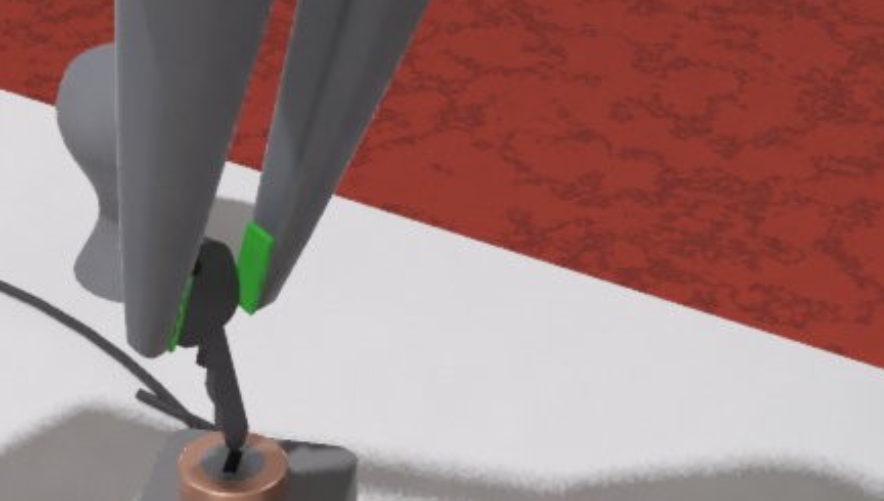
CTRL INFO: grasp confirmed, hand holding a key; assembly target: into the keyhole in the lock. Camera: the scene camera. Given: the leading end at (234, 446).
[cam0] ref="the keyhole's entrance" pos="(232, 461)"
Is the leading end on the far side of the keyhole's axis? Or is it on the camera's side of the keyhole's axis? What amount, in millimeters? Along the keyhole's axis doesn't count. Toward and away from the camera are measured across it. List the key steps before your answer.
Leading end at (234, 446), keyhole at (232, 461)
Gap along the axis ≈ 1.5 mm
Pushed straight in, it lands at (235, 452)
Its miss has a component of 8.8 px away from the camera
Scale that way ≈ 2.82 px/mm
Offset = 8.8 / 2.82 = 3.1 mm
=> 3.1 mm to the far side
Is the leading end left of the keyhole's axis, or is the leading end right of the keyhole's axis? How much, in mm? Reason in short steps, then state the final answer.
Leading end at (234, 446), keyhole at (232, 461)
Gap along the axis ≈ 1.5 mm
Pushed straight in, it lands at (235, 452)
Its miss has a component of 2.3 px right
Scale that way ≈ 4.73 px/mm
Offset = 2.3 / 4.73 = 0.5 mm
=> 0.5 mm right
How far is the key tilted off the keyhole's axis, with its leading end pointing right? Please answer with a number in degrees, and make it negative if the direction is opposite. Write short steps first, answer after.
Leading end at (234, 446)
30 mm back along its center line: (205, 330)
If it were straight, that would be at (233, 326)
The difference has a component of 28.1 px left
At about 4.85 px/mm, that's 28.1 / 4.85 = 5.8 mm
Its tail end leans asin(5.8 / 30) = 11° that way, so its leading end points right
=> +11
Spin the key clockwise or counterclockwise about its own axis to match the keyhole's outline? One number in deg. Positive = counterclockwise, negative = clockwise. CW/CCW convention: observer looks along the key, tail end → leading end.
+33
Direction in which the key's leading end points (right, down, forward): [0.20, 0.88, 0.44]
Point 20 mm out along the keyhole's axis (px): (231, 382)
